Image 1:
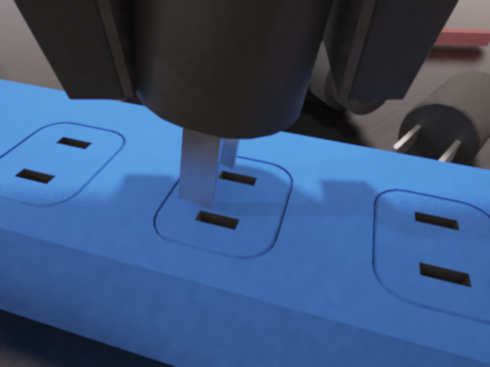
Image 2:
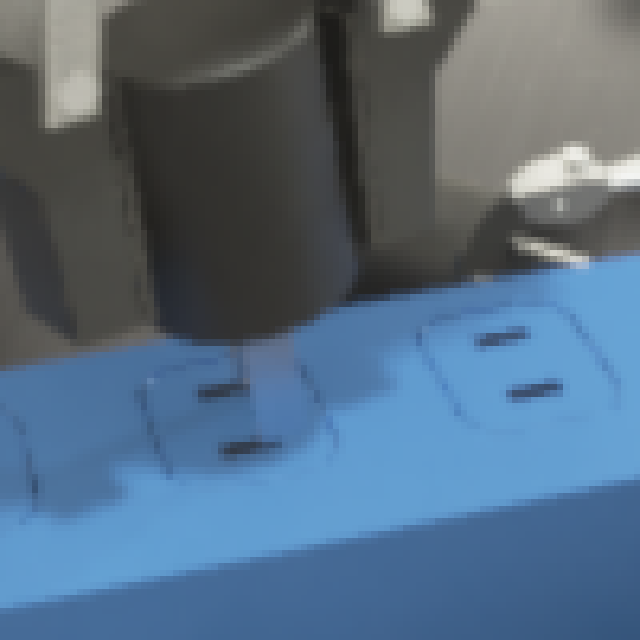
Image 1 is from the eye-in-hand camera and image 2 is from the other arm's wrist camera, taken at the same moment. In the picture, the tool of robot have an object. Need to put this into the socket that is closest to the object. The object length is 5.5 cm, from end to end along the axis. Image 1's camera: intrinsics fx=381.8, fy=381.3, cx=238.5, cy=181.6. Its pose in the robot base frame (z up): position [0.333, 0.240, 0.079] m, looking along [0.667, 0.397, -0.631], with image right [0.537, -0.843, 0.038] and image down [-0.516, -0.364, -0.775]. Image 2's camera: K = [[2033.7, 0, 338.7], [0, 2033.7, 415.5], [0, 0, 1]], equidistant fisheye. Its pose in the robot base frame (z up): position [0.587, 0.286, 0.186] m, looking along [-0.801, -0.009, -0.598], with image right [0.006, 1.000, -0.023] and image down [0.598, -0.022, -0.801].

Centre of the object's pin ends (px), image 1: [208, 181]
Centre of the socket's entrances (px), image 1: [228, 197]
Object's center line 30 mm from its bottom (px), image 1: [229, 24]
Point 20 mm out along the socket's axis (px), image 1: [230, 102]
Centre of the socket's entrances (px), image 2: [236, 417]
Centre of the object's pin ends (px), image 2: [273, 407]
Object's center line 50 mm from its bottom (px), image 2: [203, 63]
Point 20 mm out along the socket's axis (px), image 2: [228, 286]
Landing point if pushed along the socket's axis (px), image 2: [273, 417]
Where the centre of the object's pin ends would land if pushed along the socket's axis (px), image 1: [208, 187]
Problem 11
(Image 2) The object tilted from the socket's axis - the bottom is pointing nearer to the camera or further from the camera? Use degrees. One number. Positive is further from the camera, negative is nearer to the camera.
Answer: 1
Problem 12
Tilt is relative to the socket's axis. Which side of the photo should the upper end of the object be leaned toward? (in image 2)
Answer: The right.
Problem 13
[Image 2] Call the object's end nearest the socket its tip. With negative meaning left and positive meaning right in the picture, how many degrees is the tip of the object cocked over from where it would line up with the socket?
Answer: 7°
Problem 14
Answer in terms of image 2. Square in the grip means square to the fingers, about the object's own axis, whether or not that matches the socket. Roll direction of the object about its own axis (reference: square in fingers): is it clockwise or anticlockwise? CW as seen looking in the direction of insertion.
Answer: Clockwise
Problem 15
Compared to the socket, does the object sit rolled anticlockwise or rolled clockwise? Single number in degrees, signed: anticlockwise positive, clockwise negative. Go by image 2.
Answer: -1
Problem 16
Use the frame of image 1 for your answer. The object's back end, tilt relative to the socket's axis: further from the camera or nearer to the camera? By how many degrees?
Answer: Nearer, 3°
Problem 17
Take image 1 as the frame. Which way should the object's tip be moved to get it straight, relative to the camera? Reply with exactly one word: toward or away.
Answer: toward
